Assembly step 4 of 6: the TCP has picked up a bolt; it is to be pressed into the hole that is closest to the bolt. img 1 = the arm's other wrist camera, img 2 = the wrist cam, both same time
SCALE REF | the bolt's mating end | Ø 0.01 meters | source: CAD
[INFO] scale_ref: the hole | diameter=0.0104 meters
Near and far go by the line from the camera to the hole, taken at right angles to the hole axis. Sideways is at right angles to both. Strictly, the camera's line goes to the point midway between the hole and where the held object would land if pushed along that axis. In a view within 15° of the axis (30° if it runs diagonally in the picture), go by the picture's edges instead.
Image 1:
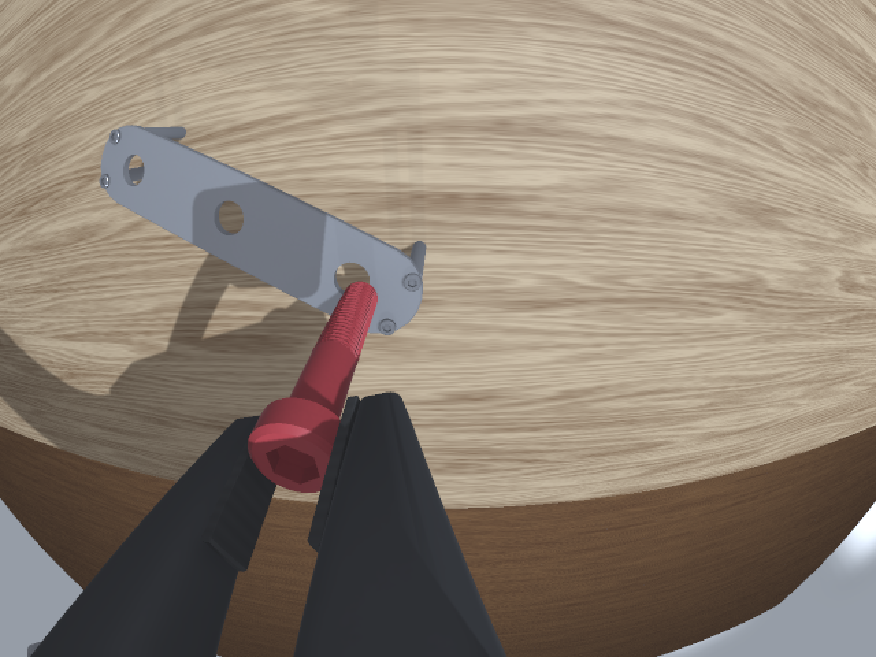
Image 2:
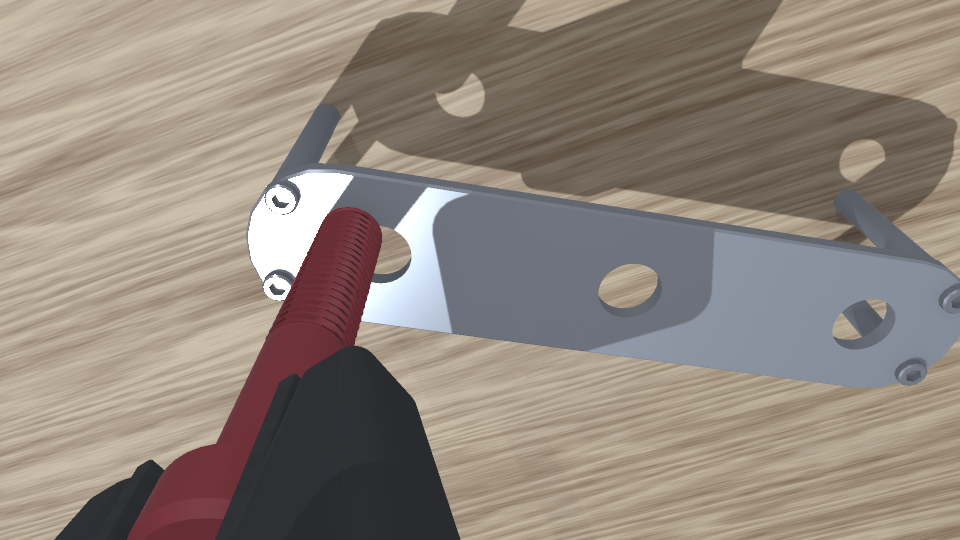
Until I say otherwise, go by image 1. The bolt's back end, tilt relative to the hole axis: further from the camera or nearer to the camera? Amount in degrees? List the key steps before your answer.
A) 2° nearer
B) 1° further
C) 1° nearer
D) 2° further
If it were straight, the bolt would be seen about 24° from end-on
It's seen about 26° from end-on
Its back end leans 26 - 24 = 2° further from the camera, so its tip points nearer to the camera
So: D

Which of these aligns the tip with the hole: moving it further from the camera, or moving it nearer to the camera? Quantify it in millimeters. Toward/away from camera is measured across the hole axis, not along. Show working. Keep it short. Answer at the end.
Image 1: tip at [361, 296], hole at [351, 280]
Image 2: tip at [351, 235], hole at [378, 255]
Let g be the gap along the axis, d the offset away from image 1's camera, and s the offset to the right in image 1
s ≈ 4.7 mm
In image 1 it looks 2.5 mm out along the axis: 0.39 g + 0.92 d - 0.05 s = 2.5
In image 2 it looks -2.1 mm out along the axis: 0.5 g - 0.87 d + 0.03 s = -2.1
Solving: g = 0.4 mm, d = 2.8 mm
So: 2.8 mm nearer

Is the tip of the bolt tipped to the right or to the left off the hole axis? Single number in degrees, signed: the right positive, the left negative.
-1
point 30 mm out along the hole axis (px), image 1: [322, 327]
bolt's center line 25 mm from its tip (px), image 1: [341, 341]
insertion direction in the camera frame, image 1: [0.00, -0.44, 0.90]
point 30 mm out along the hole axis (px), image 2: [351, 376]
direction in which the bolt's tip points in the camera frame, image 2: [0.00, -0.48, 0.88]
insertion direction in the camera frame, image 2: [-0.02, -0.51, 0.86]
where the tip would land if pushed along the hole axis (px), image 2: [351, 234]
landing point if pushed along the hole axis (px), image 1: [361, 296]

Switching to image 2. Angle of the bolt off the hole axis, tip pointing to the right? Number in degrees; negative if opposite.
2

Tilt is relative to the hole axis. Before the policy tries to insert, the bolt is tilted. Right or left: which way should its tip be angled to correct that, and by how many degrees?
Left, 2 degrees
